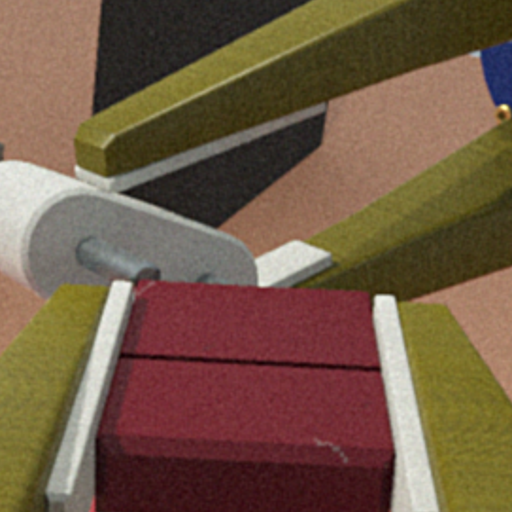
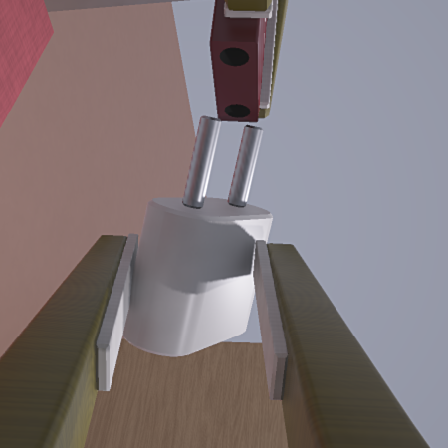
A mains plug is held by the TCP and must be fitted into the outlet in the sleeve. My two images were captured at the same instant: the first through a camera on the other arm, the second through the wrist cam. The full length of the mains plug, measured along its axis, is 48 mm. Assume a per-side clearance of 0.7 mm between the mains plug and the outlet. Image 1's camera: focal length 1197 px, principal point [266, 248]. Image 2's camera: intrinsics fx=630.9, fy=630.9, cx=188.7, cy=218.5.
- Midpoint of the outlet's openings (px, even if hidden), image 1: [252, 320]
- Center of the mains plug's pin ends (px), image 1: [211, 299]
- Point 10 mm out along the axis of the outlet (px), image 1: [254, 287]
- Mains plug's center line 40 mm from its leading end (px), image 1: [89, 241]
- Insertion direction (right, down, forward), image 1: [-0.01, 0.37, -0.93]
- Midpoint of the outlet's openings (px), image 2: [235, 85]
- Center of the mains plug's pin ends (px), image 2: [234, 122]
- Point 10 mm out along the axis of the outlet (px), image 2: [231, 127]
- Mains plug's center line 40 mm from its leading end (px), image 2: [194, 300]
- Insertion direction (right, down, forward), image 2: [0.12, -0.92, 0.38]
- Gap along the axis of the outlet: 5.5 mm
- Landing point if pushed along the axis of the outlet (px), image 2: [236, 100]
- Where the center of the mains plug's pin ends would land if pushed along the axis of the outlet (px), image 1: [208, 318]
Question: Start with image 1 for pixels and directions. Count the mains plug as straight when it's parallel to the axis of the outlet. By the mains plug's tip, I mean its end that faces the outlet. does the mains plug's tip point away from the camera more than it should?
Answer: no
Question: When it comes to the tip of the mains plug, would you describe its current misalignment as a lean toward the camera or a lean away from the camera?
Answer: Toward
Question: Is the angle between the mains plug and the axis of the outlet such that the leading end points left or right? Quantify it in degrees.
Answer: Right, 30 deg
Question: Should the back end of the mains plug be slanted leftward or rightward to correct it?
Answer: It should be slanted rightward.
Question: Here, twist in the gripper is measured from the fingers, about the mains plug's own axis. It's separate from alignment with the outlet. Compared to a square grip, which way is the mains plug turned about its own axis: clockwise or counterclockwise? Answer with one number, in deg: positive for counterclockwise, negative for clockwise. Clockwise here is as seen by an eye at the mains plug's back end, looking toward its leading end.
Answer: 32
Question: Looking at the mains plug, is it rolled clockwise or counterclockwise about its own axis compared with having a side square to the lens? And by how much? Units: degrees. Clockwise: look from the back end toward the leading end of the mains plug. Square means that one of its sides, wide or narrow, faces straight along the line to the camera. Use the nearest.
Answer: Clockwise, 7 deg
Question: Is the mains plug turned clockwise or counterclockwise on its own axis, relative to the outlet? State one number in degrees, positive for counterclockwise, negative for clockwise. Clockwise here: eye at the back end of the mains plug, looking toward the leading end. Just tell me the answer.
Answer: 22
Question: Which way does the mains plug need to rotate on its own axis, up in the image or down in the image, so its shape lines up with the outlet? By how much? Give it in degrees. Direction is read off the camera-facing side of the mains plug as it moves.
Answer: Down, 22 deg
